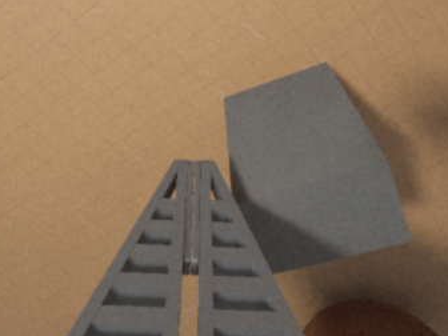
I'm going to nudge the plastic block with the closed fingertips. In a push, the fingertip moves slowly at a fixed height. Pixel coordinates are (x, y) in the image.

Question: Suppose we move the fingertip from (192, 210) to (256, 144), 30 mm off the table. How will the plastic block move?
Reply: It slides, and turns clockwise by about 25° (seen from above).
